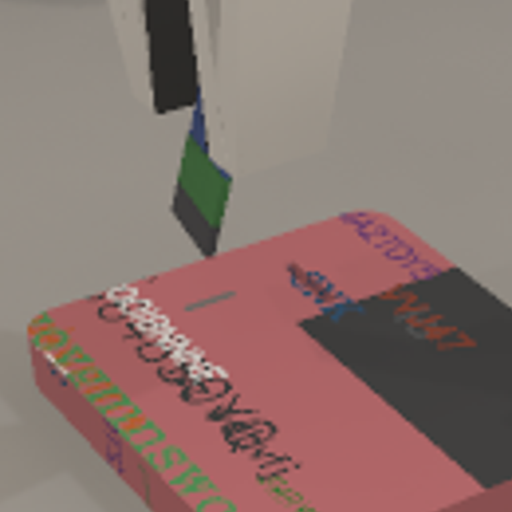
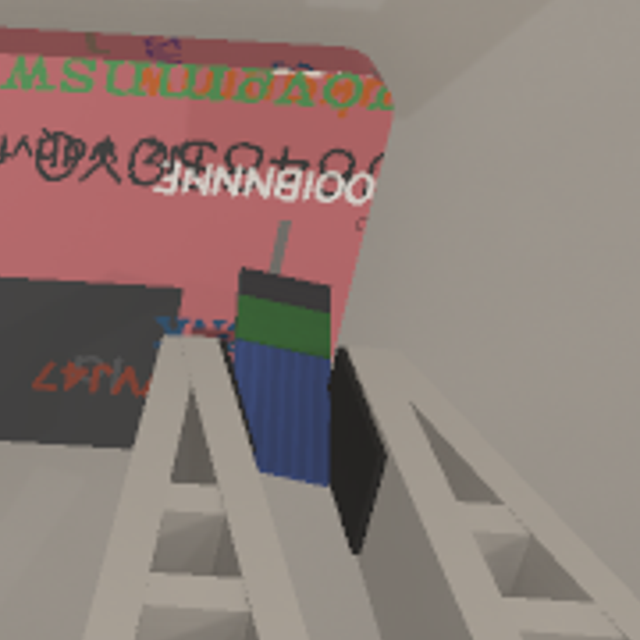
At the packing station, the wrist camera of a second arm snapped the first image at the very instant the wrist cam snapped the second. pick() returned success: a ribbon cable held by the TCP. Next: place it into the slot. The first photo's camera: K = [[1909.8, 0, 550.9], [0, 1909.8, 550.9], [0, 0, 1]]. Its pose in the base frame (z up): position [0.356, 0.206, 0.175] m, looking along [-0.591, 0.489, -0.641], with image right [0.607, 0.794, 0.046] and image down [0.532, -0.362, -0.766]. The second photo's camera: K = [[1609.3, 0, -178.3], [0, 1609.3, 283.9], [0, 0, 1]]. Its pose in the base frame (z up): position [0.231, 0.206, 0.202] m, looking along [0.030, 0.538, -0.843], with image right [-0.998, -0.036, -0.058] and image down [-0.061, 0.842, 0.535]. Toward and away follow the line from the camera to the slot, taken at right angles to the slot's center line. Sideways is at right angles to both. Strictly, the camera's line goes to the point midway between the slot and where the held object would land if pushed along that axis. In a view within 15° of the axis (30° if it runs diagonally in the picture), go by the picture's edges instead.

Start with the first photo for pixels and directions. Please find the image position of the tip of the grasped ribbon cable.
(192, 233)
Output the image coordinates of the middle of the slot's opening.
(310, 281)
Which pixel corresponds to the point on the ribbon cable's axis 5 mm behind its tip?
(200, 195)
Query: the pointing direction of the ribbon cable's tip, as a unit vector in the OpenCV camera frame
[-0.30, 0.72, 0.62]
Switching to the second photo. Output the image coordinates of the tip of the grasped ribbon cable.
(284, 280)
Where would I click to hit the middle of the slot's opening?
(235, 338)
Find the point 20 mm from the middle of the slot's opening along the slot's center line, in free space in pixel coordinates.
(267, 453)
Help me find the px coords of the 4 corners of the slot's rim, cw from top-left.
(193, 329), (280, 334), (277, 347), (191, 341)
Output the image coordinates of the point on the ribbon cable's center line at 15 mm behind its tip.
(280, 389)
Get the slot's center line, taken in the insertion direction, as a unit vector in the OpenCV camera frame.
[0.06, -0.54, 0.84]
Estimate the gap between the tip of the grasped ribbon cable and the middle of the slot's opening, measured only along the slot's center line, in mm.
10.5
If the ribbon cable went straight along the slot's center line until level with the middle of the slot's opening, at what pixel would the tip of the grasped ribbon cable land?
(266, 226)
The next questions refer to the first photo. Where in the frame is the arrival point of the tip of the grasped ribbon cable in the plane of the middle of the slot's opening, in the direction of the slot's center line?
(199, 315)
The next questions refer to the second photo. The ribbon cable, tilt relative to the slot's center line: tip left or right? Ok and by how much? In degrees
13.3 degrees right
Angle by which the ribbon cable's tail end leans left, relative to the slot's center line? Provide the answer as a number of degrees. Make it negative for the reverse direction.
13.3
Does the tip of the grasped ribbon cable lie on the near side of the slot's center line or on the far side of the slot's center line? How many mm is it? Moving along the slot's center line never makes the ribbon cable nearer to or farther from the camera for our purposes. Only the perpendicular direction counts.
12.6 mm to the near side
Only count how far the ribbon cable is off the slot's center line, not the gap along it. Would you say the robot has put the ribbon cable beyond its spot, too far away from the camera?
No
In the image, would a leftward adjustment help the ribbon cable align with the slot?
Yes
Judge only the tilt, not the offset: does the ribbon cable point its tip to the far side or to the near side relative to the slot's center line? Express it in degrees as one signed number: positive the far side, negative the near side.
-6.7
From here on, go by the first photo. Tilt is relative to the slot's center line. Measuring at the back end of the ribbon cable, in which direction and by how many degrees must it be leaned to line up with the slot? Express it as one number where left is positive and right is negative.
+14.6°
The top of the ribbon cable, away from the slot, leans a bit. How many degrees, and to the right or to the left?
14.6° to the right
